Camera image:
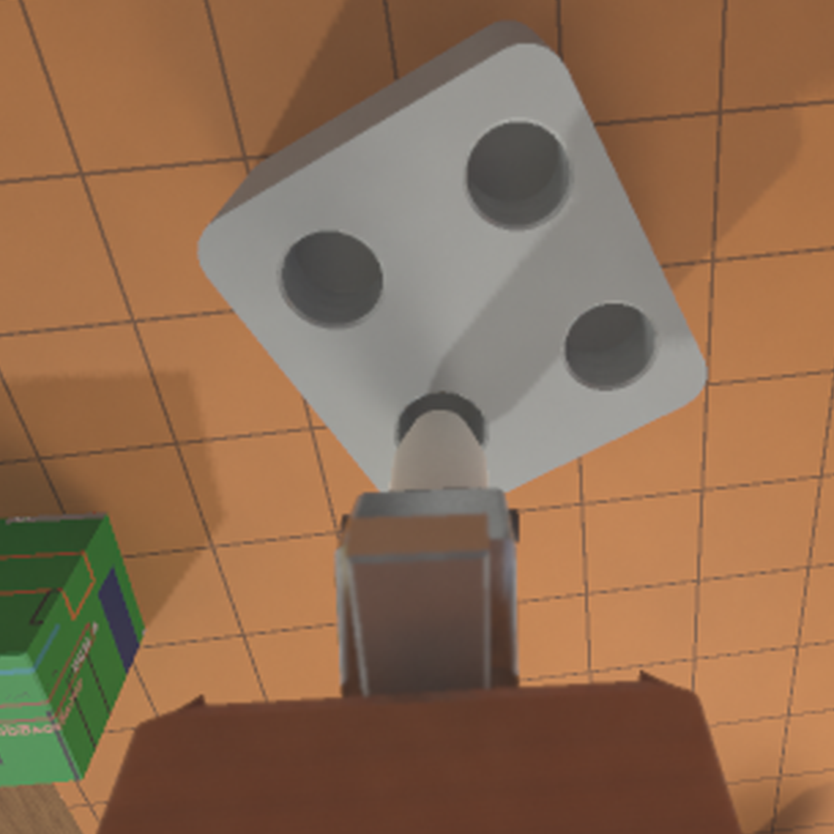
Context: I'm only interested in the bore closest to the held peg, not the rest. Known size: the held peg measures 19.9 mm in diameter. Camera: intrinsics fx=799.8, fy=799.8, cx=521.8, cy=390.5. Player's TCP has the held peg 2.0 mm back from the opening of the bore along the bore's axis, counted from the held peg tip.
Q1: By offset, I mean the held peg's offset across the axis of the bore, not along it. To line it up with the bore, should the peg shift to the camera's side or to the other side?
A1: the other side

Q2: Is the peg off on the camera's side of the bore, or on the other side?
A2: the camera's side

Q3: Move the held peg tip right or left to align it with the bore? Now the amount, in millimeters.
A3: 0 mm

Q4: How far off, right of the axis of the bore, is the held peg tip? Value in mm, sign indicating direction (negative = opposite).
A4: 0

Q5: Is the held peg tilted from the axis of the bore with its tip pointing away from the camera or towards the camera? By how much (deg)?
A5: 2 deg towards

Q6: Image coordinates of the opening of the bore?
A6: (441, 433)

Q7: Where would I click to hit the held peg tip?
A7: (440, 433)

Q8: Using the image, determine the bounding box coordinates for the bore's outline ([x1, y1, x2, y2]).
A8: [397, 395, 485, 469]

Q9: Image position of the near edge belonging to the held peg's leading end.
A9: (439, 410)

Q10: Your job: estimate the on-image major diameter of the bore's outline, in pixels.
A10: 89

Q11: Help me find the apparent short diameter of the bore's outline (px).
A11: 74

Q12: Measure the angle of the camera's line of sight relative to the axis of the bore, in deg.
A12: 33

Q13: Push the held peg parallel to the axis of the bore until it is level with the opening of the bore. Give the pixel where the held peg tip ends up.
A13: (440, 428)

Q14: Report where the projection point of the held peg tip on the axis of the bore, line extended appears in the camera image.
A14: (441, 438)
